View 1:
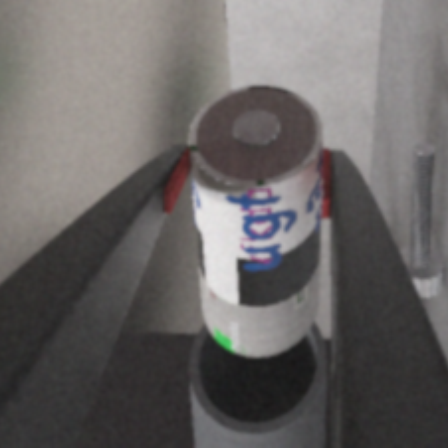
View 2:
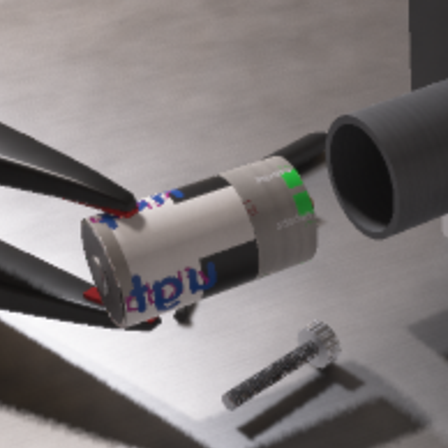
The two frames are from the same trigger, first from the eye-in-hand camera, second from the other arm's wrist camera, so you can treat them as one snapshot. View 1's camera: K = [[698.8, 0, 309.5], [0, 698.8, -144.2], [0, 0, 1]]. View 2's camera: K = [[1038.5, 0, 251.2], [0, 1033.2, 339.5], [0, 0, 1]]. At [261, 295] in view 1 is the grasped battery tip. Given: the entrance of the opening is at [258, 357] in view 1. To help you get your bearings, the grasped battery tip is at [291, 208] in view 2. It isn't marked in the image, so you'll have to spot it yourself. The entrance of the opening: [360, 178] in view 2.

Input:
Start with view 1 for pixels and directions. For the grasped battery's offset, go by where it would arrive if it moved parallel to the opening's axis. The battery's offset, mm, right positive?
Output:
1.3 mm
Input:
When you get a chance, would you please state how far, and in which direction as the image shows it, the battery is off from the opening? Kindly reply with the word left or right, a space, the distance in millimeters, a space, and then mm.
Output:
right 1.3 mm
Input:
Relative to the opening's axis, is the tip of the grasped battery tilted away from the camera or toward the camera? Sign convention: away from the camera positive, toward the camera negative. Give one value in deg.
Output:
2.6
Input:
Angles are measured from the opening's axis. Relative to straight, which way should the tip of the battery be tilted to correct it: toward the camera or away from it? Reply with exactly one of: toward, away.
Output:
toward
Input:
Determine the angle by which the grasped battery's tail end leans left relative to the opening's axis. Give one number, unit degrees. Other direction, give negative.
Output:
0.2
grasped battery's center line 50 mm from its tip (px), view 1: [257, 163]
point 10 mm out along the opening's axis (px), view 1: [257, 333]
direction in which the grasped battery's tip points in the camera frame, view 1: [-0.01, 0.92, 0.40]
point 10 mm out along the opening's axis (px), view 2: [333, 188]
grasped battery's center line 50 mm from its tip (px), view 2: [137, 262]
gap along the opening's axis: 25.2 mm
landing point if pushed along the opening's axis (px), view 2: [361, 182]
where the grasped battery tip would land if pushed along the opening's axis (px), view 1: [262, 356]
